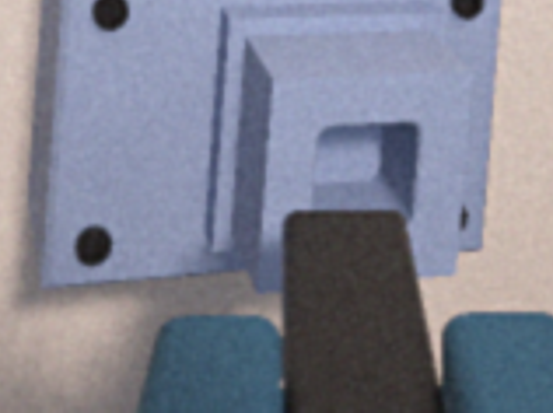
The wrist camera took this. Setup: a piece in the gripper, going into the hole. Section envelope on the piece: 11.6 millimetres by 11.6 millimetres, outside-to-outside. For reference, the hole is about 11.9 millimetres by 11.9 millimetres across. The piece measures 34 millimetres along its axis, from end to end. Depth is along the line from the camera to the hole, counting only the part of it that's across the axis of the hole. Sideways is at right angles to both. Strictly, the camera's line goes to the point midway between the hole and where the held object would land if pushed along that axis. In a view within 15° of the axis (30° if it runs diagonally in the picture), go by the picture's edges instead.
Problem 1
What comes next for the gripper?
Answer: Tilt the piece's tail end 12° to the right and 11° away from the viewer, pivoting on its tip. Roll it 5° clockwise, as seen from its tail end. Move the piece 7 mm to the right and 6 mm away from the viewer. Then push it straight in.

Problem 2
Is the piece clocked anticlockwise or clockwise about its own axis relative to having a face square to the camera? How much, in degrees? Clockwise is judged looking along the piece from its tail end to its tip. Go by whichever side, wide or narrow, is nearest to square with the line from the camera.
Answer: clockwise, 5°
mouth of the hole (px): (367, 179)
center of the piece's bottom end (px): (345, 272)
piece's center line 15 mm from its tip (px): (355, 373)
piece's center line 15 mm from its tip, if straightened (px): (405, 376)
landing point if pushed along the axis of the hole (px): (288, 174)
